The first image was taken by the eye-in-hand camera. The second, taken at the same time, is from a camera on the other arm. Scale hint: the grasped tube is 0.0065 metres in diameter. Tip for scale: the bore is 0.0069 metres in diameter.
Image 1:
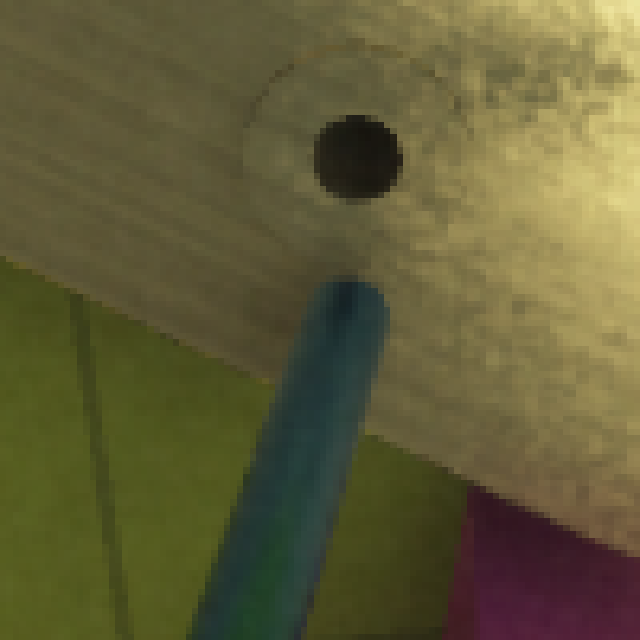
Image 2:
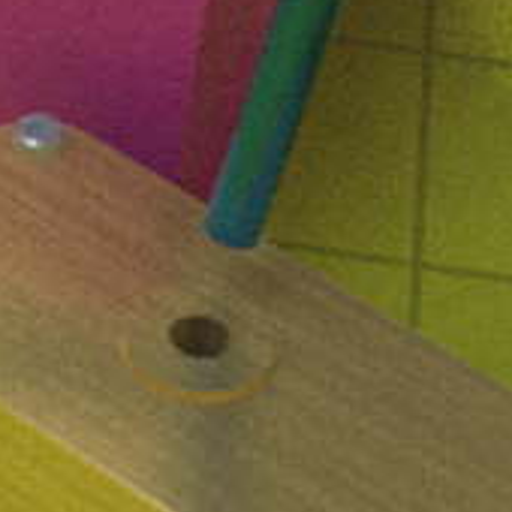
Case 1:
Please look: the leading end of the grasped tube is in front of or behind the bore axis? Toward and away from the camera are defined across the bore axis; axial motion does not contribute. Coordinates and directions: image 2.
Behind

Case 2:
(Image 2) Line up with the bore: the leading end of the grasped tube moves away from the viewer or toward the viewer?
Toward

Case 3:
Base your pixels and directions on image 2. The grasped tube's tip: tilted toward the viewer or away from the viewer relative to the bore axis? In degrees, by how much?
Toward, 5.3°

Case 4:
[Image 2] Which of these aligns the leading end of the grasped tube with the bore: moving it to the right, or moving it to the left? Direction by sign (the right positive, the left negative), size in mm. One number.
-1.3

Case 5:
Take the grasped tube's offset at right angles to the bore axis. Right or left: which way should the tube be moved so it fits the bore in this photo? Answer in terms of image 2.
left
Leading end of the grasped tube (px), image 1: (347, 317)
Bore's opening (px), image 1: (357, 159)
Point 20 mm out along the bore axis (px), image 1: (351, 237)
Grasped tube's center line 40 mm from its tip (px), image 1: (259, 590)
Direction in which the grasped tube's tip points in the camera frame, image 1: [0.21, -0.27, 0.94]
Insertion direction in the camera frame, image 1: [0.10, -0.17, 0.98]
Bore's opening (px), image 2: (200, 336)
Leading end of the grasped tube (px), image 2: (232, 230)
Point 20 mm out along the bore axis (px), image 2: (225, 198)
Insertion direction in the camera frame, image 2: [-0.10, 0.69, 0.71]
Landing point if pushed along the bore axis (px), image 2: (223, 278)
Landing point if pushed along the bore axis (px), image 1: (350, 287)

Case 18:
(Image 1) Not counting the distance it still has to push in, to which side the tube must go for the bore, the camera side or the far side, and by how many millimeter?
To the camera side, 10.1 mm.

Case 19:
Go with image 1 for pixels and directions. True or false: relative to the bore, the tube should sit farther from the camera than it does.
False

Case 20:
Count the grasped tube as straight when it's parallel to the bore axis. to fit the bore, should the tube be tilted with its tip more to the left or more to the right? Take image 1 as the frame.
left

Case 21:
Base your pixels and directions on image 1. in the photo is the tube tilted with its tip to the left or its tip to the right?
right
